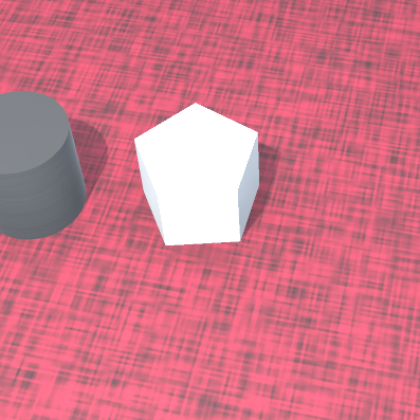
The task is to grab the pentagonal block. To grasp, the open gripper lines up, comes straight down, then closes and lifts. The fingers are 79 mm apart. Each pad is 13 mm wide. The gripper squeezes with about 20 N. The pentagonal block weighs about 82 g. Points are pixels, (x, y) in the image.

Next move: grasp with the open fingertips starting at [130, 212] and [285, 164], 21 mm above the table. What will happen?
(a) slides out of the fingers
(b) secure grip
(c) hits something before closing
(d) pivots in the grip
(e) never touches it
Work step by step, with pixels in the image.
Way in: clear.
The fingers overlap it by 19 mm from their tips.
Width at the pads: 54 mm
Once gripped, the pads press on it about 20° from head-on.
Weight: about 82 g
Center of mass: [199, 177], 9 mm horizontally from the middle of where it's gripped
The pads can hold that.
Answer: b
